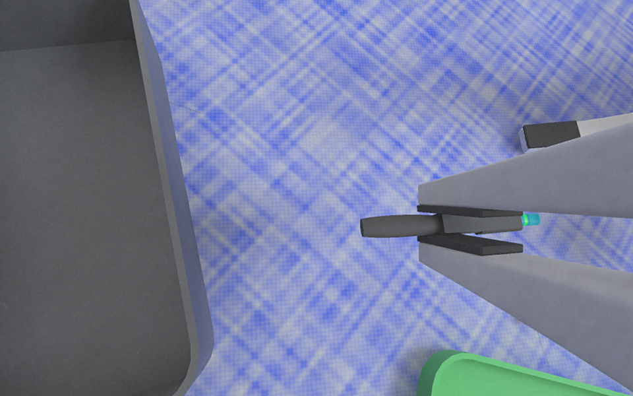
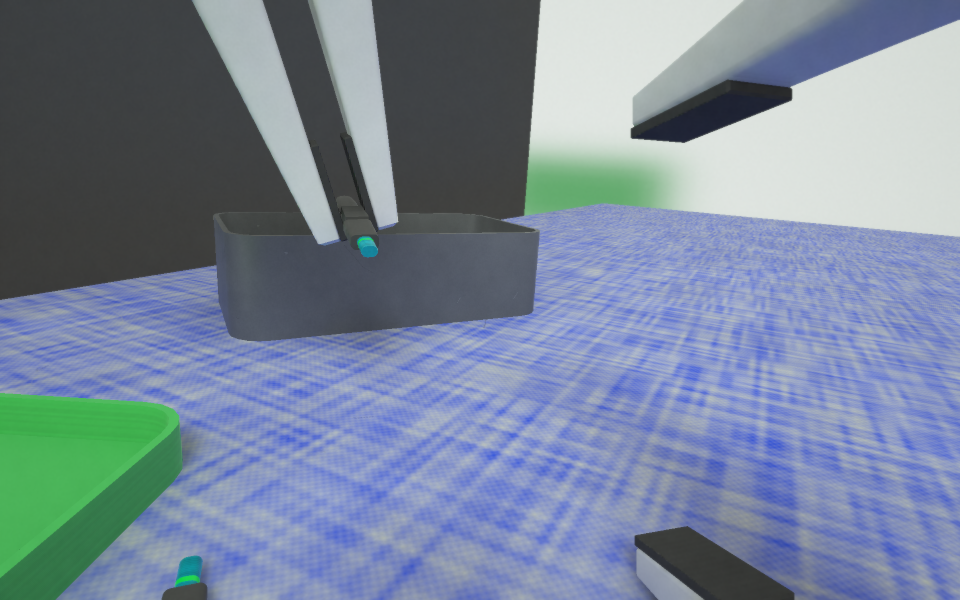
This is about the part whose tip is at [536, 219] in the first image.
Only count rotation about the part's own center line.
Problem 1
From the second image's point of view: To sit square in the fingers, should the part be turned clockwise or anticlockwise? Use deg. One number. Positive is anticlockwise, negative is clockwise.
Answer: 14.1
